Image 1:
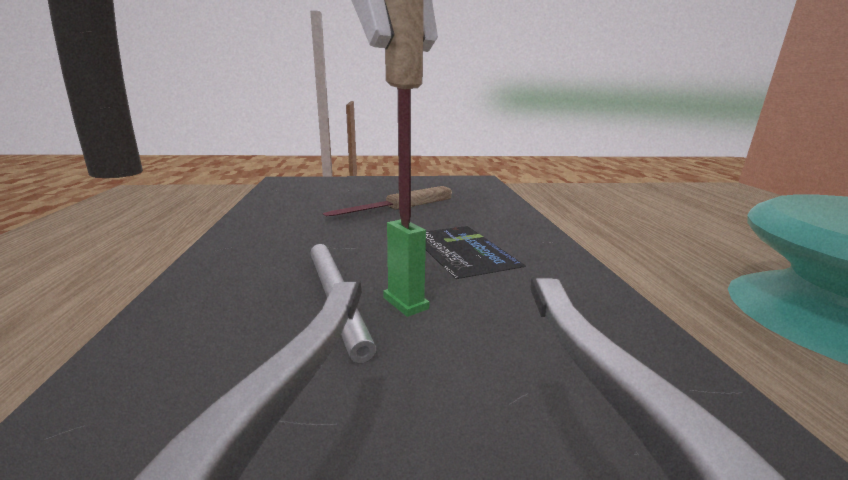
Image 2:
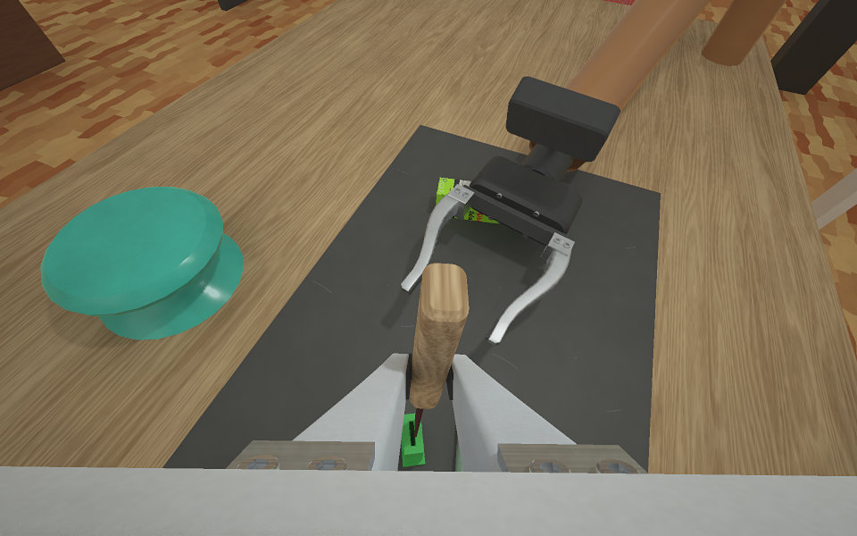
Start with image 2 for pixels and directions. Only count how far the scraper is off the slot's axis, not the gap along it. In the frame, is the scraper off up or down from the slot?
up
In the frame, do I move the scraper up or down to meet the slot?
down
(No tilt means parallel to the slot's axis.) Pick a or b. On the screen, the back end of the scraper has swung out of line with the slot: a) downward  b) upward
b
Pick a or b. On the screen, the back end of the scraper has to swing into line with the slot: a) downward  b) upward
a
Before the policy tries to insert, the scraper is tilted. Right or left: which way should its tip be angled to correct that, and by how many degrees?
Right, 3 degrees
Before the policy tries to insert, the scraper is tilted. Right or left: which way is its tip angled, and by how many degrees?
Left, 3 degrees
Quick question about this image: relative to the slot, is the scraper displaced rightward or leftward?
It's displaced rightward.
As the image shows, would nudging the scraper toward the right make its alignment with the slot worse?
Yes
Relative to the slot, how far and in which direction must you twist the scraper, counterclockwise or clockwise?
Twist it 7° counterclockwise.
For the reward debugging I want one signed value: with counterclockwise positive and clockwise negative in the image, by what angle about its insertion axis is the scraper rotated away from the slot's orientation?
-7°
